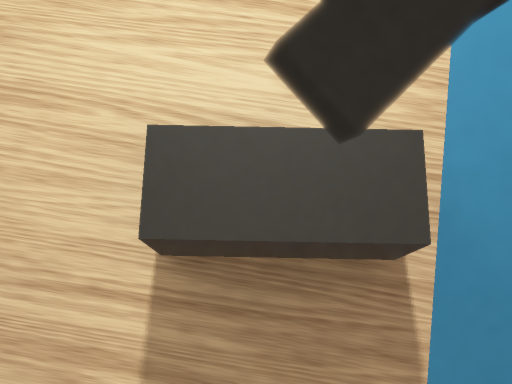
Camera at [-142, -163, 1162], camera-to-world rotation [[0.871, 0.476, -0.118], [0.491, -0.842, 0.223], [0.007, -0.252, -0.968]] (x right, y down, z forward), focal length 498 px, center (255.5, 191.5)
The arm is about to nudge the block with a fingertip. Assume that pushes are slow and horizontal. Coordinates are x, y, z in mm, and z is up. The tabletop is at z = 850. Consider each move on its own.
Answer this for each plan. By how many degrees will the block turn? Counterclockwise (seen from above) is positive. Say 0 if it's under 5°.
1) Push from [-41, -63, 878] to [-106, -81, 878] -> 0
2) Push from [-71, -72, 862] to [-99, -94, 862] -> -10
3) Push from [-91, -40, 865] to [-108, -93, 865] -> -23
